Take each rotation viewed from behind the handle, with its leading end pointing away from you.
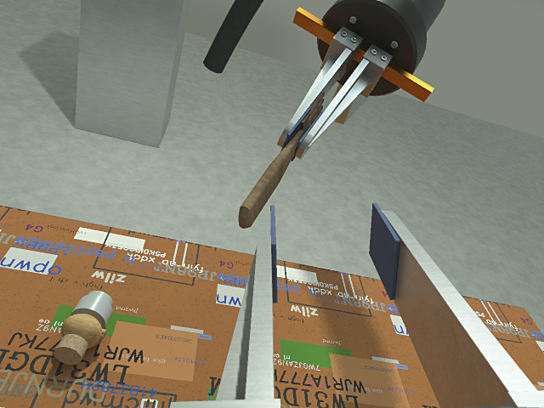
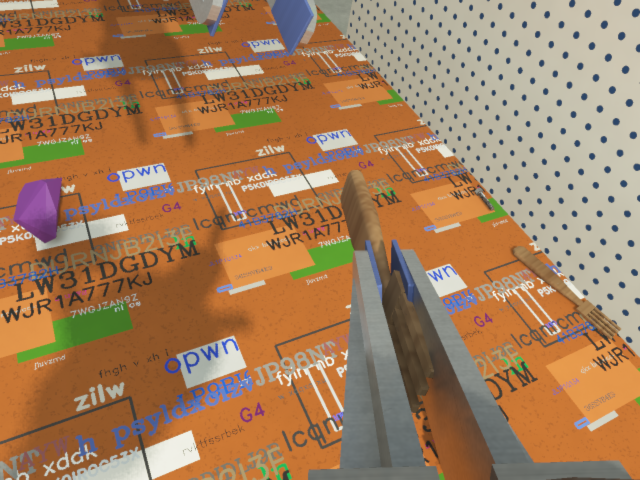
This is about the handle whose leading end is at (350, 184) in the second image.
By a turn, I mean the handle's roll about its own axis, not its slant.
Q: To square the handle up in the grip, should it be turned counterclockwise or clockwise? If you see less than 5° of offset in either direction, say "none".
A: Counterclockwise

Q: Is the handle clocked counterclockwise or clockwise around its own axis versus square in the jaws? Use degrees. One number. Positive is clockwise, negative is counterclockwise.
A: 16.9
